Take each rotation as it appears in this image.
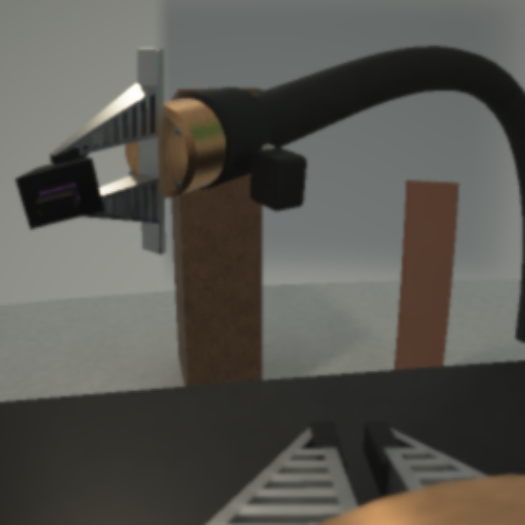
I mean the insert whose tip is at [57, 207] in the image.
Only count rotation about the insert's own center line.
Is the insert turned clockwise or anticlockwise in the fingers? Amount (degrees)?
9° anticlockwise

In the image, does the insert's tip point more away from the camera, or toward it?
Toward
